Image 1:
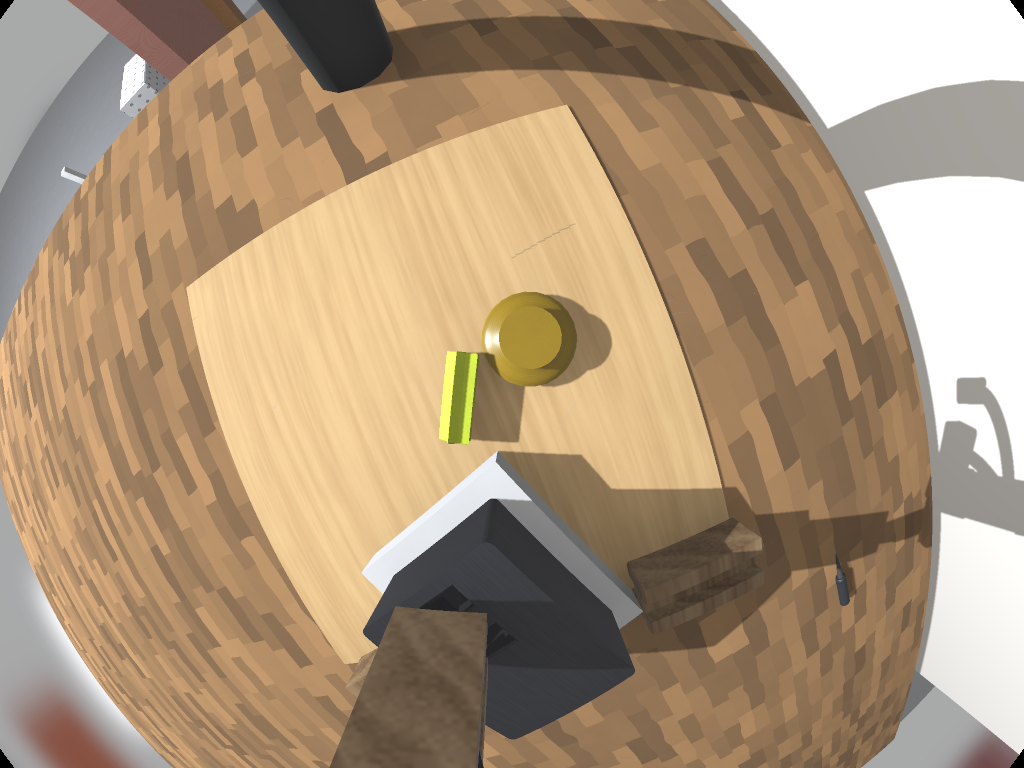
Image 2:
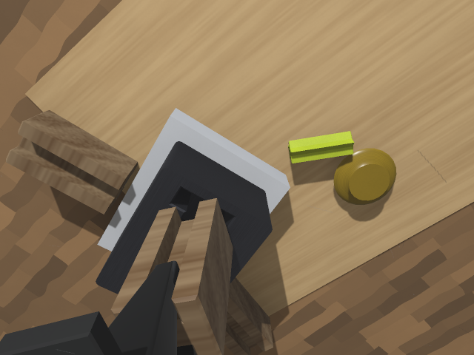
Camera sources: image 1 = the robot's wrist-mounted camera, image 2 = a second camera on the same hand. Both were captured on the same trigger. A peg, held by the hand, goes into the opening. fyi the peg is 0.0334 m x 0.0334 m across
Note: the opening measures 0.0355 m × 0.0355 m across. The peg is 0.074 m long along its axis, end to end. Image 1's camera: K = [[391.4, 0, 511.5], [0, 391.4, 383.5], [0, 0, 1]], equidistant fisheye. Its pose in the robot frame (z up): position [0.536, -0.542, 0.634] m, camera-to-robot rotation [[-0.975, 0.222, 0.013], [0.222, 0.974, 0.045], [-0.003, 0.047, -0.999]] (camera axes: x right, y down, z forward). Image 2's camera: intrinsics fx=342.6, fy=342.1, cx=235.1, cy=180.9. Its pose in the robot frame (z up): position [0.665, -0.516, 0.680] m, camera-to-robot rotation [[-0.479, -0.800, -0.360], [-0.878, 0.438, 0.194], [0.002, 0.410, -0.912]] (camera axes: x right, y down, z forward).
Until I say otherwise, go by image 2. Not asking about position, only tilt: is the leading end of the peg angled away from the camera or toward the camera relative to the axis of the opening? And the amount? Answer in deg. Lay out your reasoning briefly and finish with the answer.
If it were straight, the peg would be seen about 32° from end-on
It's seen about 34° from end-on
Its tail end leans 34 - 32 = 2° away from the camera, so its leading end points toward the camera
=> 2° toward
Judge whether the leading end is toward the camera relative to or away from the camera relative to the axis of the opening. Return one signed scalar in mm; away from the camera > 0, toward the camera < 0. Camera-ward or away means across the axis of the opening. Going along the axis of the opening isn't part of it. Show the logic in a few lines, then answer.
Image 2: leading end at (197, 228), opening at (193, 225)
Image 1: leading end at (443, 640), opening at (453, 636)
Let g be the gap along the axis, d the offset away from image 2's camera, and s the offset to the right in image 2
s ≈ 2.7 mm
In image 2 it looks 1.0 mm out along the axis: 0.53 g + 0.85 d - 0.01 s = 1.0
In image 1 it looks -3.0 mm across the axis (right is positive): 0.96 d + 0.27 s = -3.0
Solving: g = 8.2 mm, d = -3.9 mm
=> -3.9
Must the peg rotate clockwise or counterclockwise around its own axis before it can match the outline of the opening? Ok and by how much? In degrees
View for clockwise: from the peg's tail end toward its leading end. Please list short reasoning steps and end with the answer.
Across its leading end, its midline runs from (171, 233) to (223, 222)
Matched to the opening, that would run from (184, 246) to (211, 208)
So it's rolled about 43° clockwise
=> 43° counterclockwise
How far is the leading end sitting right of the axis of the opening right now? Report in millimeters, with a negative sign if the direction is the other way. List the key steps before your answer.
Leading end at (197, 228), opening at (193, 225)
Gap along the axis ≈ 8.1 mm
Pushed straight in, it lands at (198, 220)
Its miss has a component of 4.5 px right
Scale that way ≈ 1.7 px/mm
Offset = 4.5 / 1.7 = 2.6 mm
=> +2.6
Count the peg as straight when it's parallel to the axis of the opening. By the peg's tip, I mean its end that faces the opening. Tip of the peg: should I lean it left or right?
Left.
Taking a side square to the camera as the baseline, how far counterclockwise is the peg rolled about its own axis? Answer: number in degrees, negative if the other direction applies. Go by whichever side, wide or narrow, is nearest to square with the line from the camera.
+30
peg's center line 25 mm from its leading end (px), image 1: (434, 687)
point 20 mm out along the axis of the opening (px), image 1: (445, 668)
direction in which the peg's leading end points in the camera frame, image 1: [-0.01, -0.10, 1.00]
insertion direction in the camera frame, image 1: [0.00, -0.05, 1.00]
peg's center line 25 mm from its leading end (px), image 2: (189, 255)
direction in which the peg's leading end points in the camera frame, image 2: [0.05, -0.43, 0.90]
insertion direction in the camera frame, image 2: [0.00, -0.41, 0.91]
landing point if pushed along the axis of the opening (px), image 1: (446, 628)
